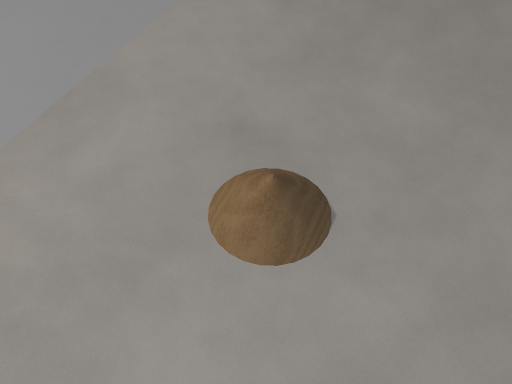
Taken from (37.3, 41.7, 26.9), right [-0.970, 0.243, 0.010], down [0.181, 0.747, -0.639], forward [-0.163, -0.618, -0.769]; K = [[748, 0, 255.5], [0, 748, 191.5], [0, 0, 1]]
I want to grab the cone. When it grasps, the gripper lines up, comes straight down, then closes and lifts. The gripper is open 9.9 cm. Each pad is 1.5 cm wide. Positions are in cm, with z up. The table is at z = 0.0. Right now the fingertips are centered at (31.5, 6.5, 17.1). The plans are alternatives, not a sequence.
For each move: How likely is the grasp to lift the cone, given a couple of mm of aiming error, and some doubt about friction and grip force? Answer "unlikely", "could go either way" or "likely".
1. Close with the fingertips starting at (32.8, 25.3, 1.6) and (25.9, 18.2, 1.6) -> unlikely
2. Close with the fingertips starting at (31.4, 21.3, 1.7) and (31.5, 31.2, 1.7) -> unlikely
